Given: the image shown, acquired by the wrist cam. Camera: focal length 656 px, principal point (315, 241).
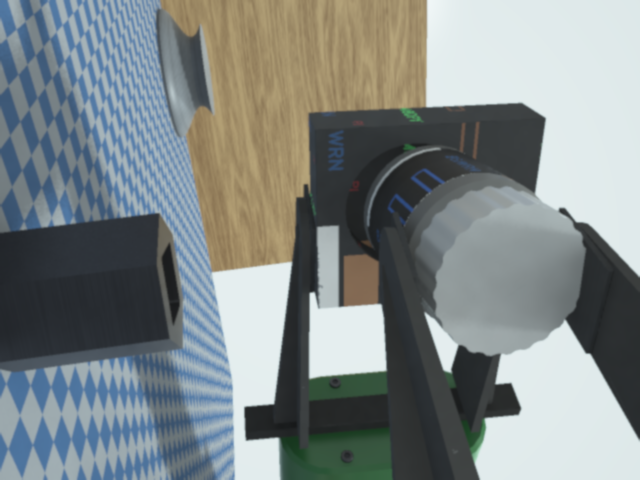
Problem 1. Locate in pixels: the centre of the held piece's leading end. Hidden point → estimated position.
(424, 208)
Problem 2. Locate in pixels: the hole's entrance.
(411, 207)
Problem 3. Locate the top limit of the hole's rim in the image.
(416, 143)
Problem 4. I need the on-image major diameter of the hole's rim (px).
135 px
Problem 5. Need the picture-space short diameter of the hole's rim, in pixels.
118 px
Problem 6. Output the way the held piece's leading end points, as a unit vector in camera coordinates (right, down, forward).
[-0.21, -0.35, 0.91]
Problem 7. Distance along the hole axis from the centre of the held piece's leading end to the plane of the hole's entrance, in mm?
2 mm
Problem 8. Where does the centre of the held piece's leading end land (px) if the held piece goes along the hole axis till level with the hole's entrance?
(422, 205)
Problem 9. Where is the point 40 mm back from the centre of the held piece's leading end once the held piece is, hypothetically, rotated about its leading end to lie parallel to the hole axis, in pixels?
(474, 281)
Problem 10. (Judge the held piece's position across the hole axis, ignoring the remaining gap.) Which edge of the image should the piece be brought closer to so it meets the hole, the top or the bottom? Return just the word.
bottom
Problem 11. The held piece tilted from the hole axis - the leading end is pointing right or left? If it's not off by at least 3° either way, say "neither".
Left
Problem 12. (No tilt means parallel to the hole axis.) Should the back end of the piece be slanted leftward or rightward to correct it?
It should be slanted leftward.
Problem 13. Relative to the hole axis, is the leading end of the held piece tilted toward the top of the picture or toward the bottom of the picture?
Down
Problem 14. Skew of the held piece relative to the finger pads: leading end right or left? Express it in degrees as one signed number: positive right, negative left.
-10
